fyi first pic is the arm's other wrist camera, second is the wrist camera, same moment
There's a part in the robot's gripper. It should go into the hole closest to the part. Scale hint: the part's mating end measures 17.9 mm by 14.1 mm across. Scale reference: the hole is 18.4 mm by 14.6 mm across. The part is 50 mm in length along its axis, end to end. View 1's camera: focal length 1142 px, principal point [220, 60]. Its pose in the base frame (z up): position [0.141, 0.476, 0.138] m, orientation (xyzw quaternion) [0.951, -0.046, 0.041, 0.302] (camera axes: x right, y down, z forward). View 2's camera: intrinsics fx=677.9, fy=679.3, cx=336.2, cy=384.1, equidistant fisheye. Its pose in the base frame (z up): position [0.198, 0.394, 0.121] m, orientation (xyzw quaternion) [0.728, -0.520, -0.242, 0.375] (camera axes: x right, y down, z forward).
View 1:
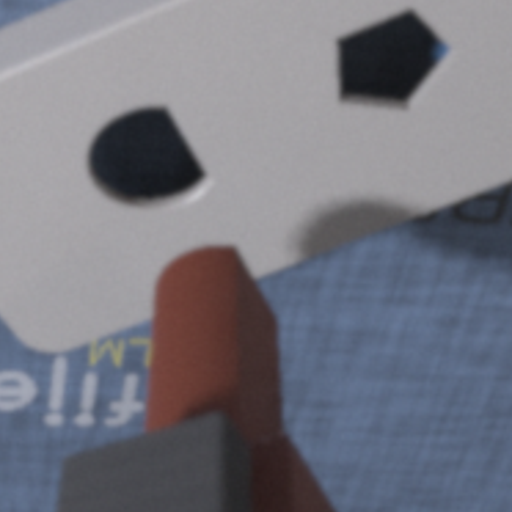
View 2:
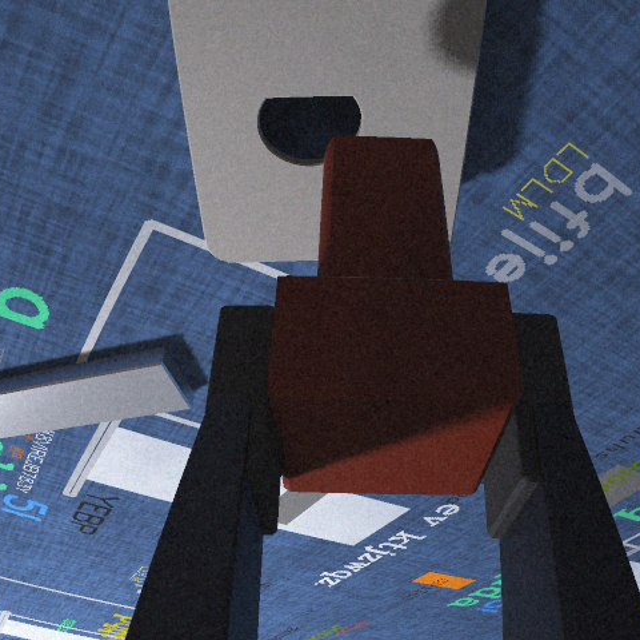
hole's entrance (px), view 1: [154, 159]
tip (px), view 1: [221, 292]
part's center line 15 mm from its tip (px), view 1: [221, 382]
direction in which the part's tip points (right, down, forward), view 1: [0.00, -0.56, 0.83]
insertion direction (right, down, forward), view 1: [-0.11, -0.57, 0.81]
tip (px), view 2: [381, 161]
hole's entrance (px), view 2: [310, 123]
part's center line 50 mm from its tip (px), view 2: [388, 453]
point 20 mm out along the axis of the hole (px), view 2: [311, 188]
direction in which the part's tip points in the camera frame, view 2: [0.03, -0.85, 0.53]
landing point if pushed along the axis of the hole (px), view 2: [372, 106]
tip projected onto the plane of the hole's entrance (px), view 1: [208, 203]

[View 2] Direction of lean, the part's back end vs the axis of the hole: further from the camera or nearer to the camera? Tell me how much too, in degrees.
further, 5°

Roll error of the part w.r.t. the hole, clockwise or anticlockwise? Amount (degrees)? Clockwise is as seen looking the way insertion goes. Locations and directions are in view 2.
0°

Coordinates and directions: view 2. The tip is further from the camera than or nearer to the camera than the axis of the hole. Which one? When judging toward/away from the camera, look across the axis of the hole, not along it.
nearer

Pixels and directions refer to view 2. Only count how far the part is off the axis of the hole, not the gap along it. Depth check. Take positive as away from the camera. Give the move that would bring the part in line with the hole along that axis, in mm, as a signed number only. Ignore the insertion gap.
+2.5

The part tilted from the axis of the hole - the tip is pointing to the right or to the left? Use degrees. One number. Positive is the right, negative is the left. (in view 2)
4

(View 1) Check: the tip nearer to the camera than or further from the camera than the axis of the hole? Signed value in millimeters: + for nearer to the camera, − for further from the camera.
-9.3

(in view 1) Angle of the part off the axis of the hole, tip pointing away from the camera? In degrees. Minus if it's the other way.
2

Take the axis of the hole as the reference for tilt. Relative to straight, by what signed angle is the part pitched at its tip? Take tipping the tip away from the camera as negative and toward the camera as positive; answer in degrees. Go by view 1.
-2°
